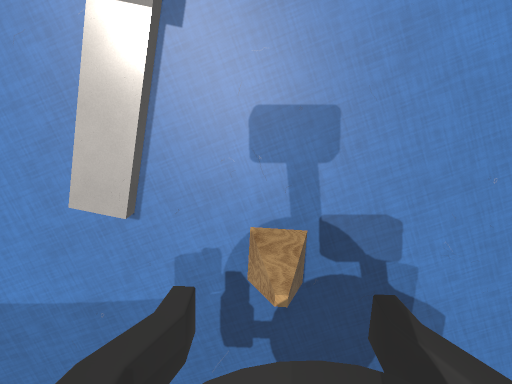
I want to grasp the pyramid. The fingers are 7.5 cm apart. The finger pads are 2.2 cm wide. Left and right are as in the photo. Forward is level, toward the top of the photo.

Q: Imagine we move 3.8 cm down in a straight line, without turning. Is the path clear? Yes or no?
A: Yes
